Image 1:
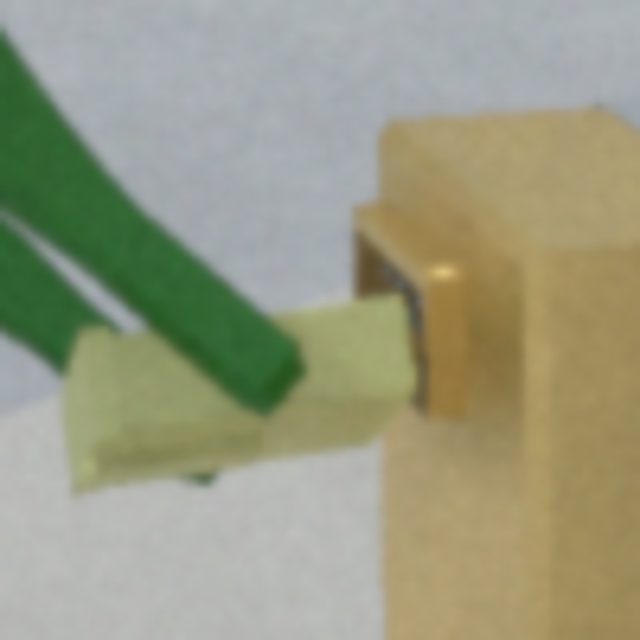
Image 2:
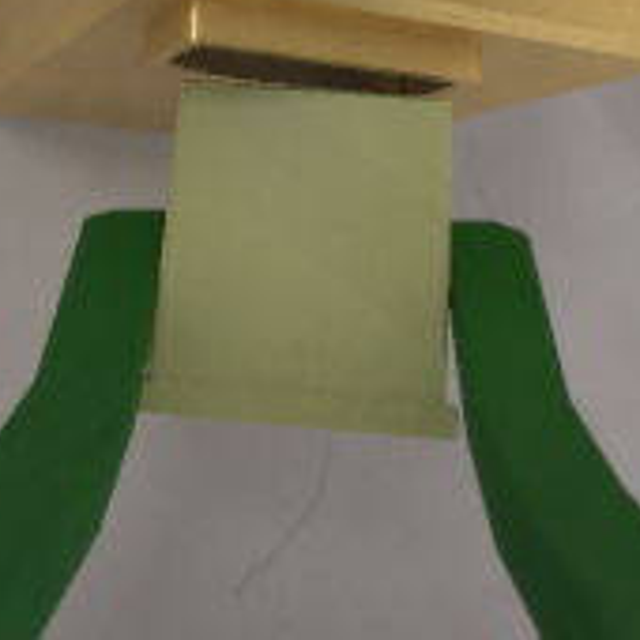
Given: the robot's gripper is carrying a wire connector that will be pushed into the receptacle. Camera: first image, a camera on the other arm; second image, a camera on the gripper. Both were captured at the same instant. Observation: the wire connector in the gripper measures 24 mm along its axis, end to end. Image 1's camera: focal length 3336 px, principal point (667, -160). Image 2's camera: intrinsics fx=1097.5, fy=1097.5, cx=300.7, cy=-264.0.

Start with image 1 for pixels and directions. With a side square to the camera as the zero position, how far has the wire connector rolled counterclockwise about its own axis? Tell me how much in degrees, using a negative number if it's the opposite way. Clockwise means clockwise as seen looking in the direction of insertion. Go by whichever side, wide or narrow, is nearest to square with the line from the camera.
10
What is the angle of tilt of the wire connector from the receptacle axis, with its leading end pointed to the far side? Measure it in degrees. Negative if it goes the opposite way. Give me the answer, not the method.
-1
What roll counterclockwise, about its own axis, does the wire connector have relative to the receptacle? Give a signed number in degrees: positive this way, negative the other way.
27
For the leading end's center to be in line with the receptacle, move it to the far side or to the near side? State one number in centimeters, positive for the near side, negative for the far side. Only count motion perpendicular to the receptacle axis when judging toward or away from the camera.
-0.1
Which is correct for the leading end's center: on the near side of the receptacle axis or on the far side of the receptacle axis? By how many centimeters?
Near side, 0.1 cm
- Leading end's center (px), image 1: (387, 372)
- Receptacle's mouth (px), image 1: (387, 308)
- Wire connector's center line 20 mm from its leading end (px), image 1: (133, 408)
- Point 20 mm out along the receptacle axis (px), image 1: (135, 328)
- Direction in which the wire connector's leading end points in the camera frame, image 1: [0.96, -0.09, 0.28]
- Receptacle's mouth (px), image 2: (312, 74)
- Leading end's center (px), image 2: (316, 94)
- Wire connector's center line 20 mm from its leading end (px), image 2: (298, 356)
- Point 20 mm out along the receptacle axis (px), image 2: (302, 347)
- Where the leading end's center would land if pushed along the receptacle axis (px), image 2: (316, 86)
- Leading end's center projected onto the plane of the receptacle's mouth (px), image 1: (396, 371)
